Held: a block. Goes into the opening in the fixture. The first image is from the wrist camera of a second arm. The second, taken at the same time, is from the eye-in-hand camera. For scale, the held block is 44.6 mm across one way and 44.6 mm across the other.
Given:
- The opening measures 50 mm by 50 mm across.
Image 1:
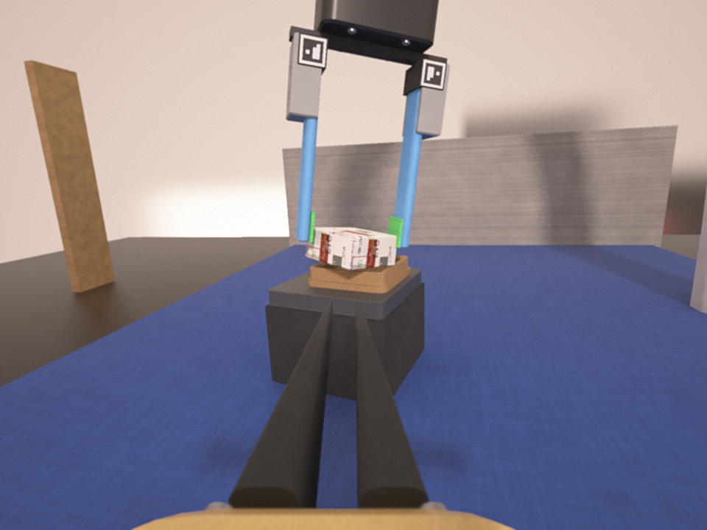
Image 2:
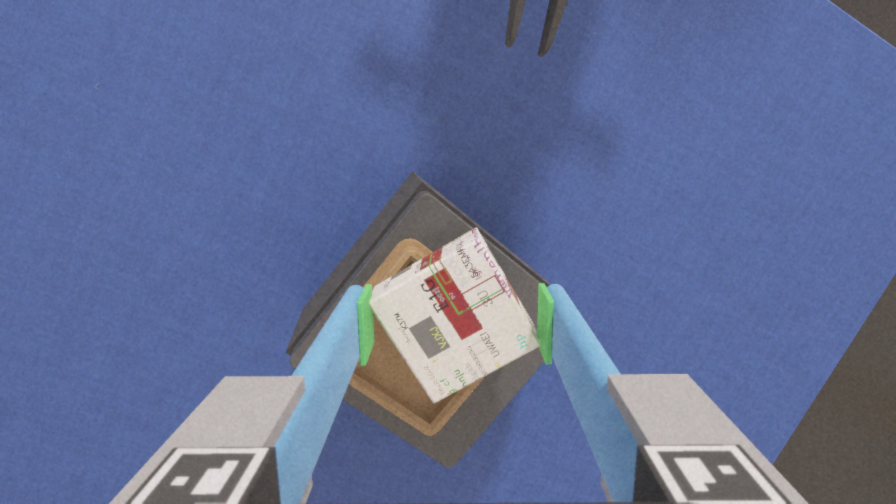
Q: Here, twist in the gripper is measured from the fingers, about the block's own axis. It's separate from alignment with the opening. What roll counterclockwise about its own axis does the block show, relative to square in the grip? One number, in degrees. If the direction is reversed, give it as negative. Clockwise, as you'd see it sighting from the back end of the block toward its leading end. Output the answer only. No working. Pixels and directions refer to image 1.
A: 30
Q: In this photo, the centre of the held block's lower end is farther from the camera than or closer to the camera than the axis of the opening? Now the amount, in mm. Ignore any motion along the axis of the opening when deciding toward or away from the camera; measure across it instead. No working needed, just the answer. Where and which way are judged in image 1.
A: 21 mm closer
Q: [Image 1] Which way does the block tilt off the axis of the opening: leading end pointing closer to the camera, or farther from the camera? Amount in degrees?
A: 2° closer
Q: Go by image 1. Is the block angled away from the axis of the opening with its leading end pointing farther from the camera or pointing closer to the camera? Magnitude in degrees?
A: 2° closer
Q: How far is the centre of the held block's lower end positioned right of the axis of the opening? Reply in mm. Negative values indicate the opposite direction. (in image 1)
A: -8
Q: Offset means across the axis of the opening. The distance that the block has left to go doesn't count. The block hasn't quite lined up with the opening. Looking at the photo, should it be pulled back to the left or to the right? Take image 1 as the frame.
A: It should be pulled back to the right.
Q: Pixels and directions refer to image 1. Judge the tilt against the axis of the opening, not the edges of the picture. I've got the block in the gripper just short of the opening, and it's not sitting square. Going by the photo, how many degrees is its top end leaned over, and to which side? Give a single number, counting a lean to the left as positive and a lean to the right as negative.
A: -8°
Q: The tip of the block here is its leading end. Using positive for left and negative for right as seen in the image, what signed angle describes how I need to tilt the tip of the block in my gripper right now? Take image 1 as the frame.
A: -8°
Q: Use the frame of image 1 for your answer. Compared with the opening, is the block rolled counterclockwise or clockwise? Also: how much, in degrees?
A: 20° clockwise
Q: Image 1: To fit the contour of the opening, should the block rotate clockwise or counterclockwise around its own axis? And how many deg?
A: 20° counterclockwise
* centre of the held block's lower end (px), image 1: (350, 261)
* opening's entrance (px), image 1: (360, 261)
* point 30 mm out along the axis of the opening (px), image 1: (359, 222)
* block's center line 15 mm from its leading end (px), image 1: (352, 240)
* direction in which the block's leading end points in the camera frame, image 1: [-0.10, 0.98, 0.19]
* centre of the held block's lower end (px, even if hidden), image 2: (455, 304)
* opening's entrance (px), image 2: (421, 347)
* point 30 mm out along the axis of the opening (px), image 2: (428, 381)
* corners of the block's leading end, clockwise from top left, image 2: (378, 286), (475, 230), (530, 323), (436, 375)
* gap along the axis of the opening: 5 mm
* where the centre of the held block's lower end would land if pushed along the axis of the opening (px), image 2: (453, 301)
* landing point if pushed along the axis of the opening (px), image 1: (350, 268)
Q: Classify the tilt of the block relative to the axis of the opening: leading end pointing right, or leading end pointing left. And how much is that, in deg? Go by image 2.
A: 8° right
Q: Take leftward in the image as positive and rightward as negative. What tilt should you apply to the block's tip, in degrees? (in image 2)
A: 8°
